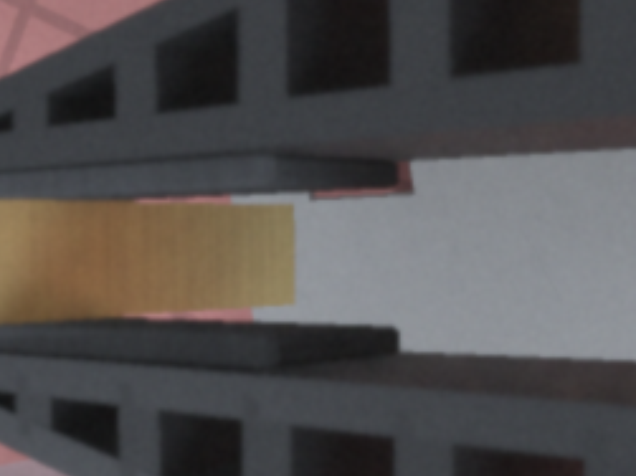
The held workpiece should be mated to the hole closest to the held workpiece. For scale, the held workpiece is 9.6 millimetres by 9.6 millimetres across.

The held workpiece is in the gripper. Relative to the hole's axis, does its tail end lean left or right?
left
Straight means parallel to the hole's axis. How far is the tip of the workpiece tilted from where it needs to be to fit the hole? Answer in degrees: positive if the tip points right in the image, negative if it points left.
+8.8°
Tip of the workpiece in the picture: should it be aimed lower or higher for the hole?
higher
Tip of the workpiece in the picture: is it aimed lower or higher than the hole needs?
lower
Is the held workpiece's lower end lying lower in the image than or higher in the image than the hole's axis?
lower
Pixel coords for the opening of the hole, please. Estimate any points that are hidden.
[352, 152]
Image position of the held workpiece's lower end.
[242, 255]
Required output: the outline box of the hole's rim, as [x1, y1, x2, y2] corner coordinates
[293, 101, 415, 201]
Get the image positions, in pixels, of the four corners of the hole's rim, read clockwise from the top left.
[293, 112], [399, 101], [415, 195], [309, 201]
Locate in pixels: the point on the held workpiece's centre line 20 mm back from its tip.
[123, 257]
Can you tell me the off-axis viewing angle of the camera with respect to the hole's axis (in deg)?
26.1
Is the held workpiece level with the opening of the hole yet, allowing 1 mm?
no
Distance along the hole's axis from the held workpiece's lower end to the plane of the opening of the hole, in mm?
23.0 mm
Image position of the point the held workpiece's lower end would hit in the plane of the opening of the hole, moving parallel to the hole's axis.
[346, 189]
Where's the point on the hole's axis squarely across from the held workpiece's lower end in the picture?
[249, 215]
